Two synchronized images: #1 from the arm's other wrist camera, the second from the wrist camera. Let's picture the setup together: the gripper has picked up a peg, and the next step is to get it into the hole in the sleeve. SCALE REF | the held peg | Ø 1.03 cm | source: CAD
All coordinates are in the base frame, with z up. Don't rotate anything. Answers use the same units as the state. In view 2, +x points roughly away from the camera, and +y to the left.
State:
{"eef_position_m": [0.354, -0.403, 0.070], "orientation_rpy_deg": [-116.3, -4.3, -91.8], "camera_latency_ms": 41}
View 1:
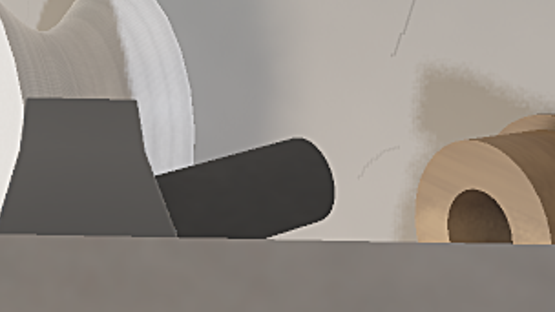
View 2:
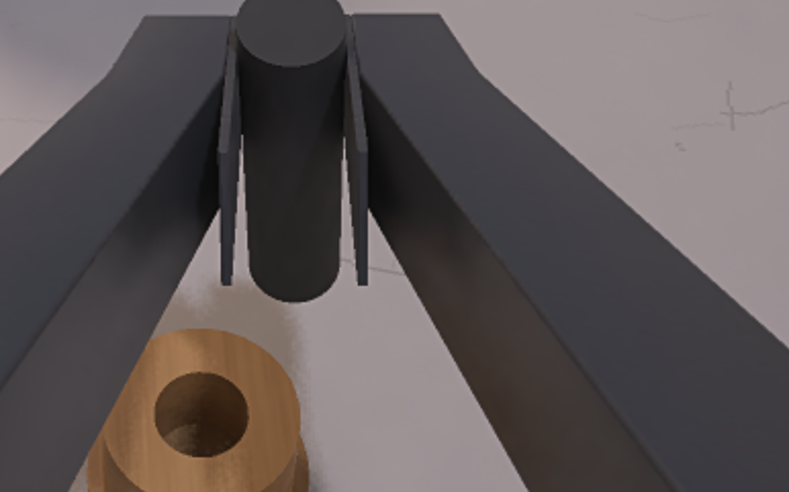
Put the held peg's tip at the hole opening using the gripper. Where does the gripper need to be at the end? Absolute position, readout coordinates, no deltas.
[0.351, -0.393, 0.044]
